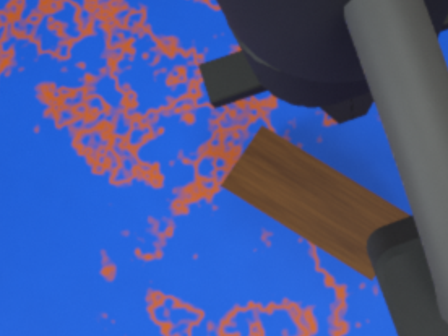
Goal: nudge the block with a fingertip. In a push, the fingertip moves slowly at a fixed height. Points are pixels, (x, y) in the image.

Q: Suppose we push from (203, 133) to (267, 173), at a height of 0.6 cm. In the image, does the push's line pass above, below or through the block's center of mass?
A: Through it

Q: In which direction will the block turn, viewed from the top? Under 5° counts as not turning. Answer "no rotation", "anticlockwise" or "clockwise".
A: no rotation
